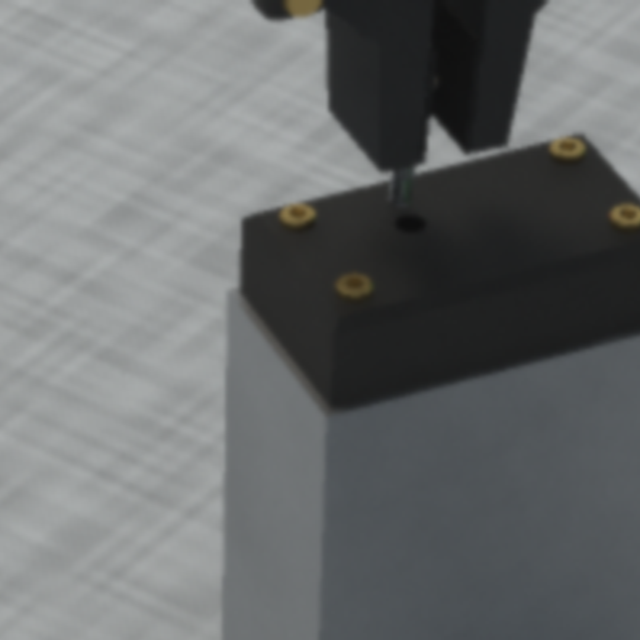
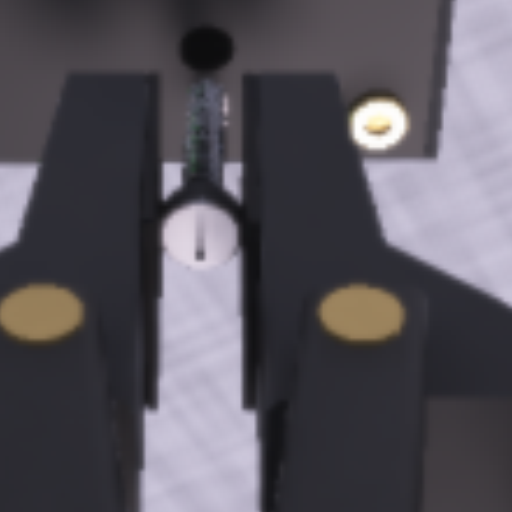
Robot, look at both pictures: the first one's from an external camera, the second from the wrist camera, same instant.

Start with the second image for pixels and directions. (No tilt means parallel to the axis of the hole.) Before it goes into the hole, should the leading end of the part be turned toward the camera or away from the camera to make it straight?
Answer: toward
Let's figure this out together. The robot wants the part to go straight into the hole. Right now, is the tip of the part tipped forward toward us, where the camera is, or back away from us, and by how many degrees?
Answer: Back away from us, 4 degrees.
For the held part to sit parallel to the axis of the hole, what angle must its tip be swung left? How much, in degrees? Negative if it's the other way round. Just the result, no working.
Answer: 3
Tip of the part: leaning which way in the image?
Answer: Right
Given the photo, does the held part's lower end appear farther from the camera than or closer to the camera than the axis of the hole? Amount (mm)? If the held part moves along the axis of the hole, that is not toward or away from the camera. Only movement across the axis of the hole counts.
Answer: Farther, 3.5 mm
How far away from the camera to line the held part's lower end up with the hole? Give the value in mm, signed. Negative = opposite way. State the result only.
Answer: -3.5
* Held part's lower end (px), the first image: (399, 201)
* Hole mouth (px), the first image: (410, 223)
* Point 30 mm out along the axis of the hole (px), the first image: (420, 18)
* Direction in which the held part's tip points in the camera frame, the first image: [-0.10, 0.68, 0.73]
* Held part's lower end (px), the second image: (207, 97)
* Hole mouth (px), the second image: (206, 49)
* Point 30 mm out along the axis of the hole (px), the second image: (226, 311)
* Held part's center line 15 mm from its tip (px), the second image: (201, 208)
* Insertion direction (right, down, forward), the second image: [-0.03, -0.61, 0.79]
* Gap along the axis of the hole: 1.3 mm
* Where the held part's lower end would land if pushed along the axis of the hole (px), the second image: (206, 88)
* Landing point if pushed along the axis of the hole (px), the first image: (398, 209)
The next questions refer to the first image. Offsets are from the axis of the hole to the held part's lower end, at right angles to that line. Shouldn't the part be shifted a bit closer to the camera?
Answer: Yes
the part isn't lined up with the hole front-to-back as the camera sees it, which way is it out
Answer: back, away from the camera
